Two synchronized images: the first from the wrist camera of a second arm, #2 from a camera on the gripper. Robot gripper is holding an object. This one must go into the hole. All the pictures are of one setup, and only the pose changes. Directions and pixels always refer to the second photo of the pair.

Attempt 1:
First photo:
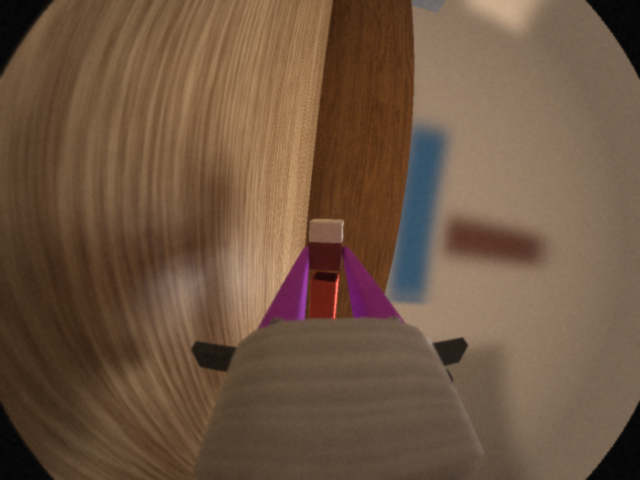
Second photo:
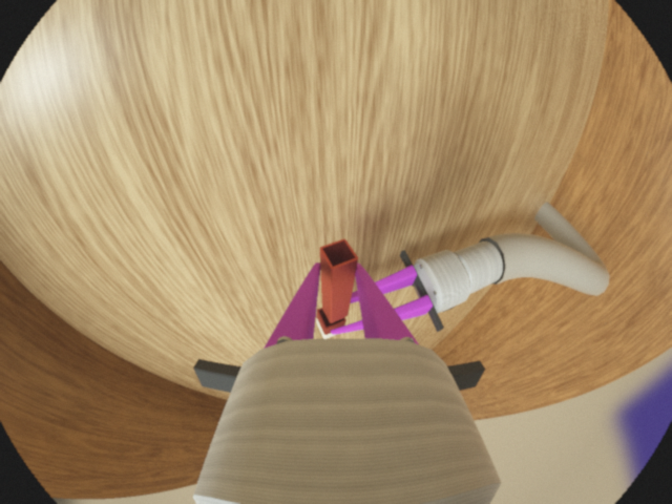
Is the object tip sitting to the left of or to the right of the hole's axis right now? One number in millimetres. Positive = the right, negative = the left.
2.7
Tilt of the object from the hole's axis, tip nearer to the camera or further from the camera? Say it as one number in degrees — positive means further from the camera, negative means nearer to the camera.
-1
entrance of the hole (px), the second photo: (331, 315)
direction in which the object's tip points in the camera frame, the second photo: [-0.03, 0.62, 0.78]

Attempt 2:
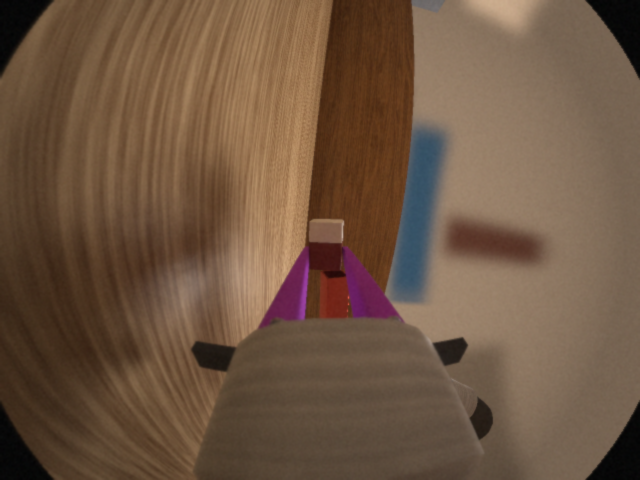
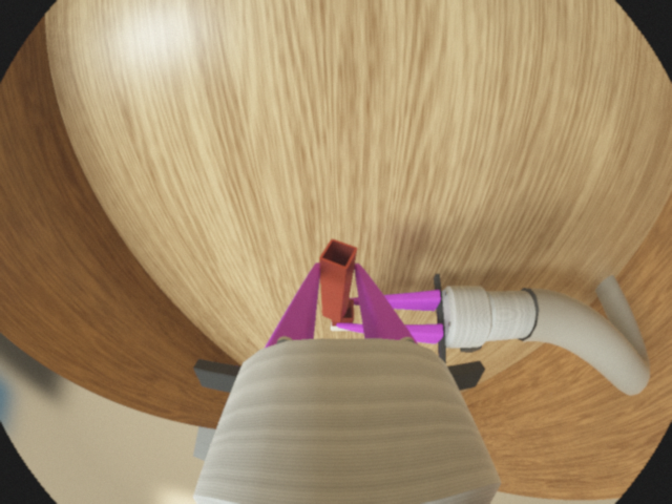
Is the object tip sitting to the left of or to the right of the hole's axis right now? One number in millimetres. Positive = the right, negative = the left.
-7.6
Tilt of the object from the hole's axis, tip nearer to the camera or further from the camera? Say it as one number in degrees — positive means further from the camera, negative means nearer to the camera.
0
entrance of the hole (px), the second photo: (342, 309)
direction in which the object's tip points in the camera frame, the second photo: [-0.03, 0.62, 0.78]
